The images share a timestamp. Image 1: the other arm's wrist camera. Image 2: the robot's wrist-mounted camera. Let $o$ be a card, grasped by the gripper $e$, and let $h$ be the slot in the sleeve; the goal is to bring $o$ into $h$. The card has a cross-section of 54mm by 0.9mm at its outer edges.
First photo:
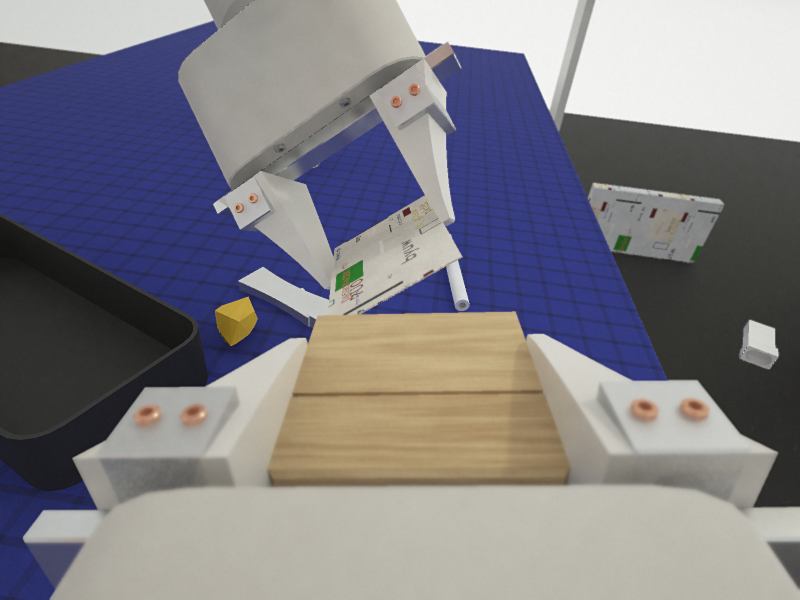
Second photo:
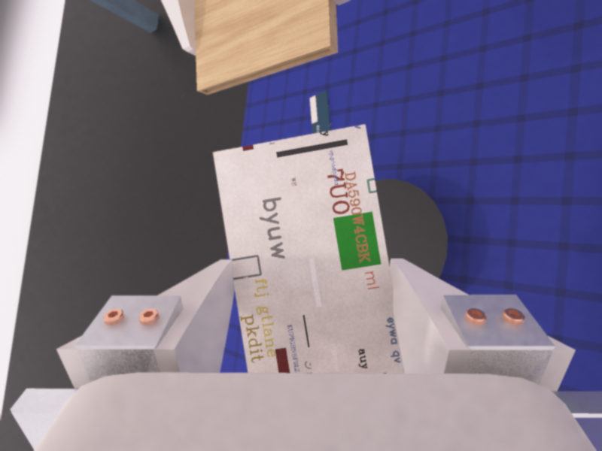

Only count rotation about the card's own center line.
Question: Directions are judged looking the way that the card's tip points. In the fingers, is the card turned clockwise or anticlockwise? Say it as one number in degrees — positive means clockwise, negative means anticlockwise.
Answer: -2.7
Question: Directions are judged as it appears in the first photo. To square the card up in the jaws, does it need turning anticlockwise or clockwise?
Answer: Anticlockwise
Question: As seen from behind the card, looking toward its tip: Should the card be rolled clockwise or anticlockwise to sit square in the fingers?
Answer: Clockwise
